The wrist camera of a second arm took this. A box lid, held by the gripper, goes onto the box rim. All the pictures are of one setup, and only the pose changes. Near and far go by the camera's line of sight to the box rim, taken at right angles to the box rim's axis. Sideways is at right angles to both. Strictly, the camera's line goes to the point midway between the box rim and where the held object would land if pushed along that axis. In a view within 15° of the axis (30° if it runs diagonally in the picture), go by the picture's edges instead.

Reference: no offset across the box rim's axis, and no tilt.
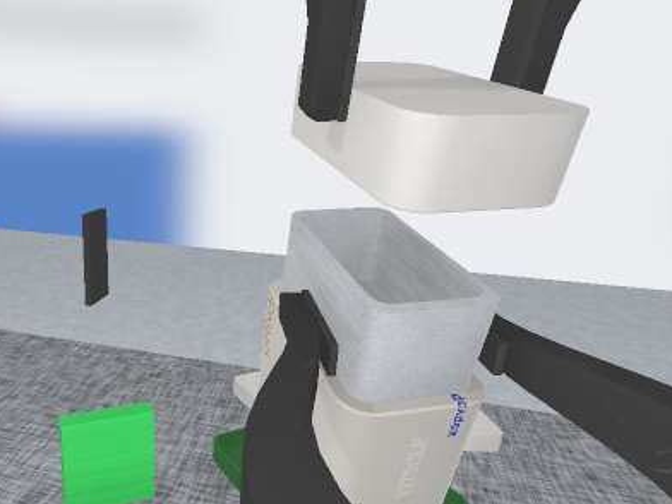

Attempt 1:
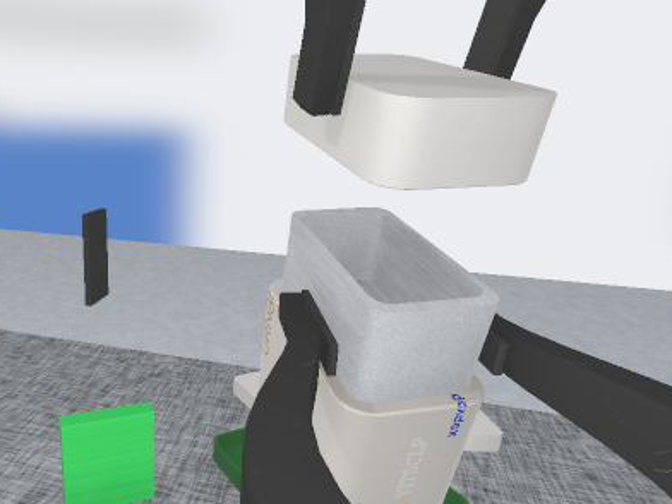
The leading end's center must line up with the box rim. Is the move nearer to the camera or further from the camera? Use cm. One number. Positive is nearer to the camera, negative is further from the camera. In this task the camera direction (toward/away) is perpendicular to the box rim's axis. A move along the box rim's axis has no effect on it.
+0.86

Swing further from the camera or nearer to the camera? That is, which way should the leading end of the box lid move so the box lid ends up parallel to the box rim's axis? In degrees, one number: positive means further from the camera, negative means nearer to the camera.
0

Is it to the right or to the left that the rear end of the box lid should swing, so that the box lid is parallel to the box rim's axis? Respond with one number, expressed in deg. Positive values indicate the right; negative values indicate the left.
0

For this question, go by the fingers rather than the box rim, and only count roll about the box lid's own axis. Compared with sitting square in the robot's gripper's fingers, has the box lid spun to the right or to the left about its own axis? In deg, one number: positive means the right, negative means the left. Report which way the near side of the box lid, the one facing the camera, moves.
-10

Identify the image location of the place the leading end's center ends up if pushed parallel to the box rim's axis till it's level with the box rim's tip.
x=368, y=234

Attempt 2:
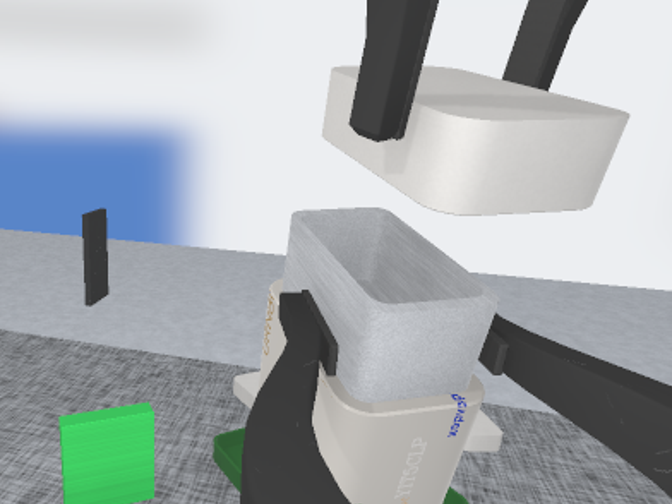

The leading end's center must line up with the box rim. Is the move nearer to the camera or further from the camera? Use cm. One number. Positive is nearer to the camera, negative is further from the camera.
+0.49

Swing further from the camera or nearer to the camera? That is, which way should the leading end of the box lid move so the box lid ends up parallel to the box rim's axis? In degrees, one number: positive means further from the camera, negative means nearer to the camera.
0

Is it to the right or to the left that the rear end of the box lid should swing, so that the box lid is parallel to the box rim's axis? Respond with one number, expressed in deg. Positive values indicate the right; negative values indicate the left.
0

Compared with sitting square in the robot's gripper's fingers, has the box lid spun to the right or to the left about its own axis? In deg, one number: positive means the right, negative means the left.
-22

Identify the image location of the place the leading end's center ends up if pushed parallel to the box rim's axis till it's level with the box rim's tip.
x=412, y=248

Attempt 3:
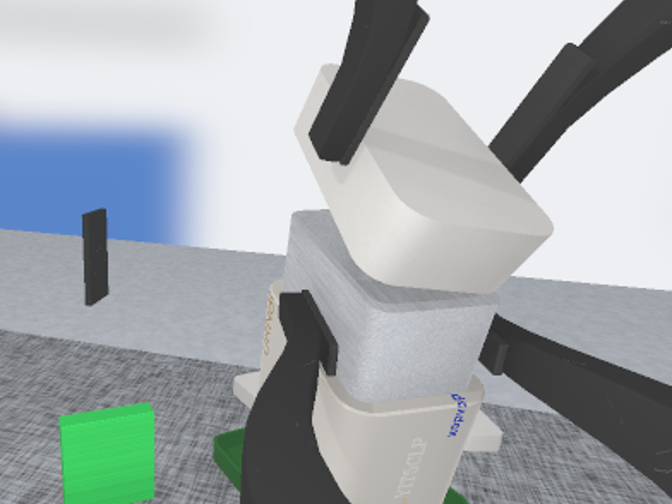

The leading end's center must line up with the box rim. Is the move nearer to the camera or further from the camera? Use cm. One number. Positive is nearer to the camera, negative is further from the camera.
+0.21

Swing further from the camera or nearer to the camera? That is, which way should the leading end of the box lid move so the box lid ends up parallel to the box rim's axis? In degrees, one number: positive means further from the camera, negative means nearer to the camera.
-10

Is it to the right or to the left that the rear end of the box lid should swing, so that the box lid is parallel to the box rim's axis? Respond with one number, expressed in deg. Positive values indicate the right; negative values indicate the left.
-19

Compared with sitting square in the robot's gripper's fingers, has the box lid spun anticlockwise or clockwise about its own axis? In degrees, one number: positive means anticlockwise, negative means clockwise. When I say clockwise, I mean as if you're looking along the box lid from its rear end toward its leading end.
0

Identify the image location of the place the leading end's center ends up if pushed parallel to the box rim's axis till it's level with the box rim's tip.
x=374, y=245

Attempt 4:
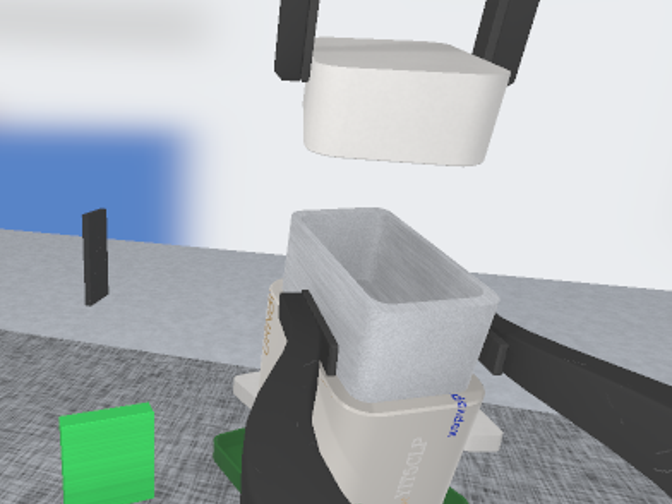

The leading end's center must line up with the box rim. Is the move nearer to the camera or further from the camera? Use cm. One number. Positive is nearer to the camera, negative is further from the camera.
+1.17

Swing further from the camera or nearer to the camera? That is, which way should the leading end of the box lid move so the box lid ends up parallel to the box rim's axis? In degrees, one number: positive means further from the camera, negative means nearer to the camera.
0

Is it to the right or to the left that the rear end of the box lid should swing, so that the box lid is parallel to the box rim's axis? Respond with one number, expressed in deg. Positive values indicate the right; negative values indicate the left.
0

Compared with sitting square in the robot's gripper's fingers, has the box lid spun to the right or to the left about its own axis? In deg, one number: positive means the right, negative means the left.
-4

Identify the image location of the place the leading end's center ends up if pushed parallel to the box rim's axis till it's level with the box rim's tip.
x=357, y=227
